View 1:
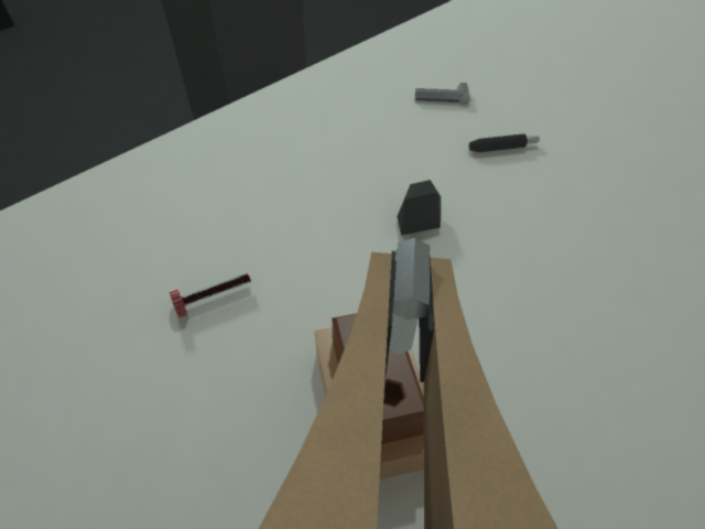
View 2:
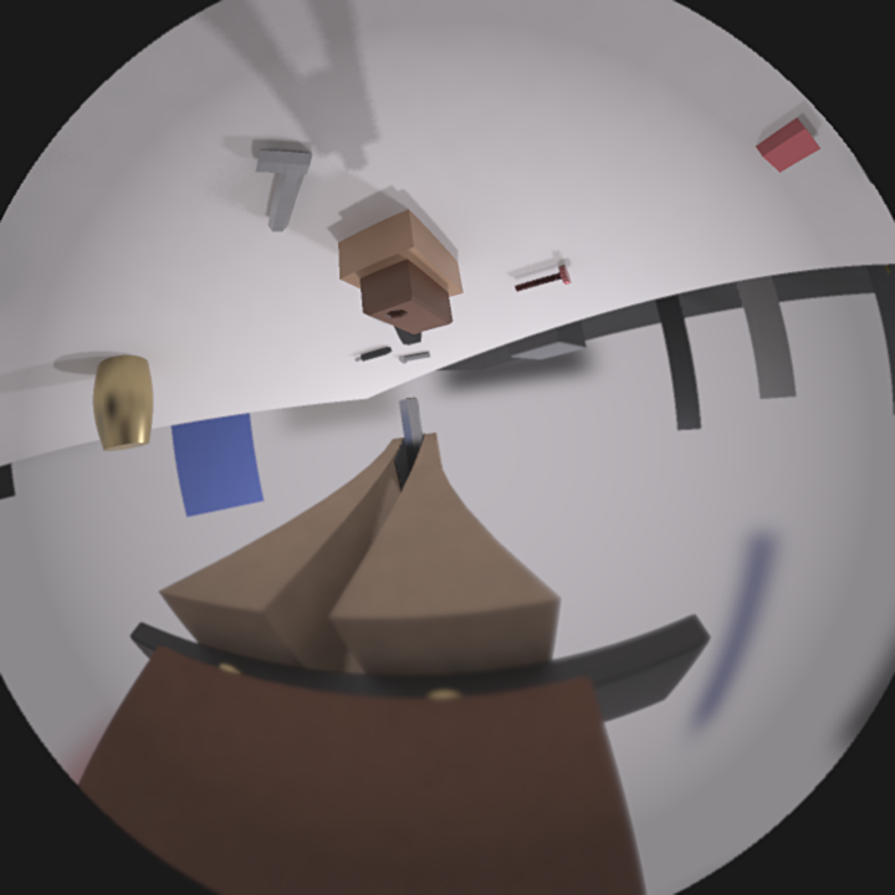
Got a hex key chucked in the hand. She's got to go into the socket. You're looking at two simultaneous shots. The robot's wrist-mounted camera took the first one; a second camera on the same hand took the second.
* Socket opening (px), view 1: (391, 392)
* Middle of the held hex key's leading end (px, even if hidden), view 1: (398, 342)
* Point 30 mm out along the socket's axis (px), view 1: (398, 355)
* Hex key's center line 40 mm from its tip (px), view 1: (412, 261)
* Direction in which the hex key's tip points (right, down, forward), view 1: [-0.02, 0.63, 0.78]
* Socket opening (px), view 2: (396, 314)
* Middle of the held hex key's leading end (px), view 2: (408, 398)
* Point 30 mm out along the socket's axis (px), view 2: (403, 372)
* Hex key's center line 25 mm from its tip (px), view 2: (416, 452)
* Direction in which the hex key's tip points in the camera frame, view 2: [-0.14, -0.99, -0.07]
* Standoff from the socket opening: 43 mm
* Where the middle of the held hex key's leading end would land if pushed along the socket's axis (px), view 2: (396, 312)
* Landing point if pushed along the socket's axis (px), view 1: (388, 399)
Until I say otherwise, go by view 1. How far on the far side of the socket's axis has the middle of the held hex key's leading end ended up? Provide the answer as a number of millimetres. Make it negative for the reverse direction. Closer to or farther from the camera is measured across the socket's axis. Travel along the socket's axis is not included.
-3
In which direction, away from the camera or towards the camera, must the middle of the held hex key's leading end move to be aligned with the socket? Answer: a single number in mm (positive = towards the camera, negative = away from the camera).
-3
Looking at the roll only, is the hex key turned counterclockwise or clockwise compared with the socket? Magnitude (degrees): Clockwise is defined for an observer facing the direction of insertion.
Clockwise, 19°
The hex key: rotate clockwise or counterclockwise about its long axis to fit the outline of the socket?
Counterclockwise
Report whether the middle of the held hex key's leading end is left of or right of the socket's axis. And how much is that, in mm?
Left, 1 mm
